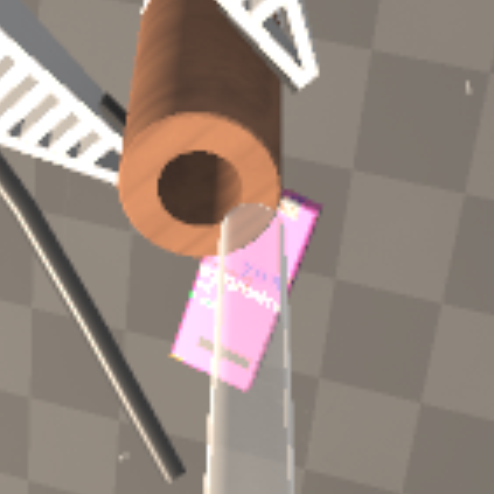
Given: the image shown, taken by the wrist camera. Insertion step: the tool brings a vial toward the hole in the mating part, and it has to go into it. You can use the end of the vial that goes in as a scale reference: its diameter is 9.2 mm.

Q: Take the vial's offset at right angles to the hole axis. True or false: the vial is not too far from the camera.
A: False
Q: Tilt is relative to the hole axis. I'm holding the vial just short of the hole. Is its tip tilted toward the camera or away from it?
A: Away from the camera.
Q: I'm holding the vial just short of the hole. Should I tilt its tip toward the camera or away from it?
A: Toward the camera.
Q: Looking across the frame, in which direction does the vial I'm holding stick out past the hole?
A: To the right.
